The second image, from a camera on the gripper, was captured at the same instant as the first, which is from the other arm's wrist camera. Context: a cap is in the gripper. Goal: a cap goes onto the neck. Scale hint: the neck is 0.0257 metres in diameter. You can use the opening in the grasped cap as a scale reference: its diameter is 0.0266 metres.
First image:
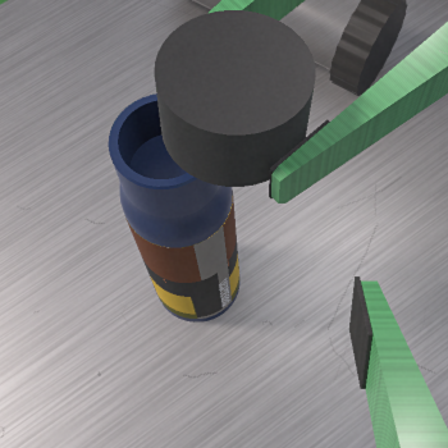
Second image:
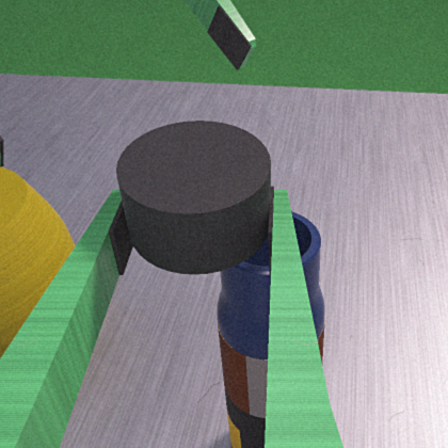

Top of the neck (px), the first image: (163, 138)
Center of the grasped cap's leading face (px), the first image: (234, 127)
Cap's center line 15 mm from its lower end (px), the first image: (235, 76)
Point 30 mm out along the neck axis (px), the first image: (142, 51)
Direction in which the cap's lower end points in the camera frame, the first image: [-0.03, 0.41, 0.91]
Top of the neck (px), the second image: (269, 237)
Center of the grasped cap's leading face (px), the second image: (200, 223)
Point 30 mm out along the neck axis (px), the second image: (266, 129)
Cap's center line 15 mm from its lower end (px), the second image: (195, 169)
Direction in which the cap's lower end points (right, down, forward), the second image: [-0.04, 0.74, 0.67]
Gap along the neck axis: 11.4 mm
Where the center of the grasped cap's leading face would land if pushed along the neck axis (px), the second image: (205, 262)
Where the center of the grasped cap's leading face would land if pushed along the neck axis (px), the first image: (236, 155)
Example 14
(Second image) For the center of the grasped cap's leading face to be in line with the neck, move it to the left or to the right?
Right
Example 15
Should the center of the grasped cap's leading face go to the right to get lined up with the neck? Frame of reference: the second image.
Yes
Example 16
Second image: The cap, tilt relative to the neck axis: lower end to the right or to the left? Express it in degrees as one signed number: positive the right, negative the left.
-1
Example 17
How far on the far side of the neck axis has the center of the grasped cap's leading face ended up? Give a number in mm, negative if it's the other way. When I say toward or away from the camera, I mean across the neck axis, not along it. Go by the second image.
-7.3
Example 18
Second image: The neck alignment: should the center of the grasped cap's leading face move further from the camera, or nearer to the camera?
Further
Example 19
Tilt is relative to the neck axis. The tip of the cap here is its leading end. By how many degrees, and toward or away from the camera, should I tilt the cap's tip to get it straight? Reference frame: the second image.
6 degrees, toward the camera.
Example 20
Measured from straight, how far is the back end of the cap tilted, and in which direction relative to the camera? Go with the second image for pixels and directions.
6°, toward the camera
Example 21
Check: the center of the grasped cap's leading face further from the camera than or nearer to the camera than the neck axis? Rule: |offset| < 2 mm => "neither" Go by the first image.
Nearer
